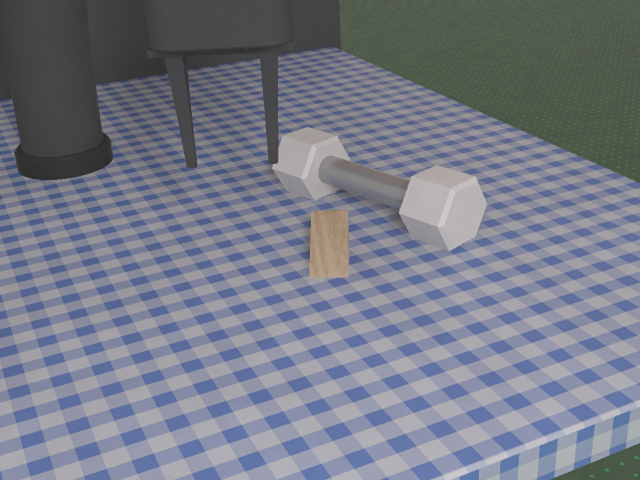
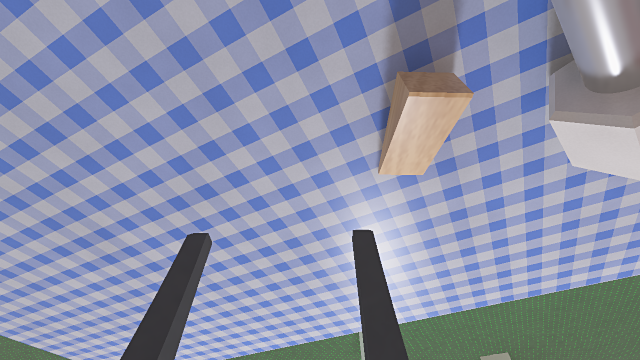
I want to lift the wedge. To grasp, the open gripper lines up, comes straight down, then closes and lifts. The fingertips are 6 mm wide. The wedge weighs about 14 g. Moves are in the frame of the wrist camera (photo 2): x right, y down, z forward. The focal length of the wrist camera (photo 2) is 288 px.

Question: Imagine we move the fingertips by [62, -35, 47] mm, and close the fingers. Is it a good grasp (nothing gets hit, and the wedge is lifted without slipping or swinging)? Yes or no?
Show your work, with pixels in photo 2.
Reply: Open fingertips: [365, 150] and [462, 148]
Their height above the table: 17 mm
Way in: clear.
Between the pads: nothing. They close 3 mm short of it.
Answer: No
